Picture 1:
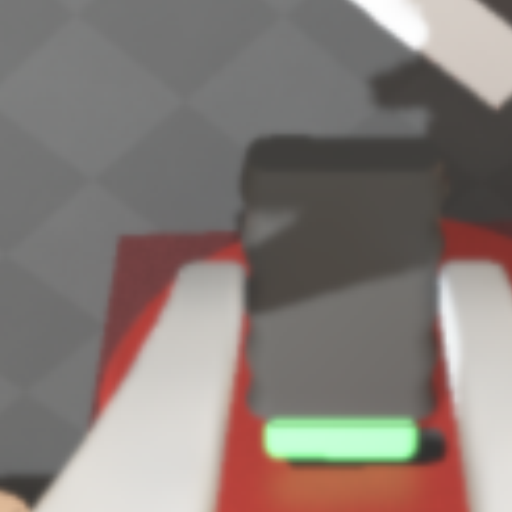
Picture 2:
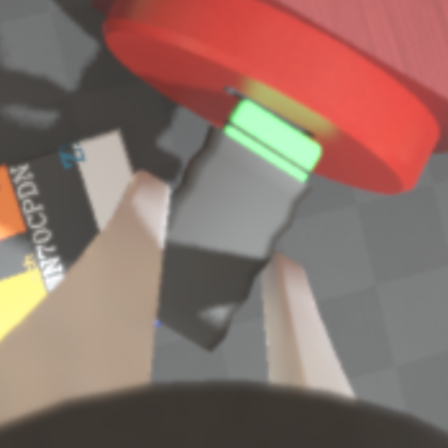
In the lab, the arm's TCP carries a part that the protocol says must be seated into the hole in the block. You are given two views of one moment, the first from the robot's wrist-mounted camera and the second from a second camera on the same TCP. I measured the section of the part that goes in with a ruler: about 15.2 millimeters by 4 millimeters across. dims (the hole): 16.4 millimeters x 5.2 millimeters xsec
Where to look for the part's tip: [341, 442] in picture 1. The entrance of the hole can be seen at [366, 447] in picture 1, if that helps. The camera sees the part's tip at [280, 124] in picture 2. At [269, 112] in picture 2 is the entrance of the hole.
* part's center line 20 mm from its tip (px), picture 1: [342, 291]
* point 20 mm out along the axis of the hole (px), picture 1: [356, 299]
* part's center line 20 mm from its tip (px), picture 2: [215, 233]
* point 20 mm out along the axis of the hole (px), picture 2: [211, 225]
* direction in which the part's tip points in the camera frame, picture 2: [0.51, -0.85, 0.11]
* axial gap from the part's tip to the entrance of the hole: 0.8 mm
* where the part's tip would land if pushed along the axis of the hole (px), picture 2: [283, 120]
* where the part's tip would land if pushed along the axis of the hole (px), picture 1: [341, 448]
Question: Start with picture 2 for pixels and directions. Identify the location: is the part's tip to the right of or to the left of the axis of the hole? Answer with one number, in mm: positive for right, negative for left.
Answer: 2.4
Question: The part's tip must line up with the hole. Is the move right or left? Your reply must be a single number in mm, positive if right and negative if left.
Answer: -2.4
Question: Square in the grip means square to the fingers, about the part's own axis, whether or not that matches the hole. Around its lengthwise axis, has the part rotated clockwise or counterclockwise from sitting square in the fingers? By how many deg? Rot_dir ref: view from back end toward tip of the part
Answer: 0 deg
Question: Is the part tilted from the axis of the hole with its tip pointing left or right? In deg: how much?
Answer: 3 deg right
